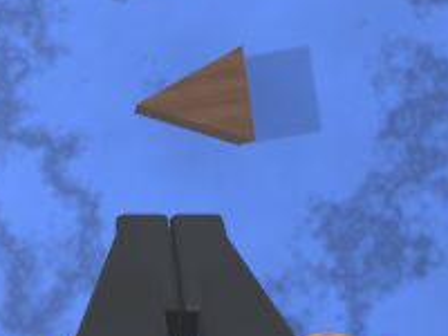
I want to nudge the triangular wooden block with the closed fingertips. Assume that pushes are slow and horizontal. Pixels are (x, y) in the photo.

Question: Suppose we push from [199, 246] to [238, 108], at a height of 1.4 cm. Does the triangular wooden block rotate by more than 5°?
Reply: Yes.
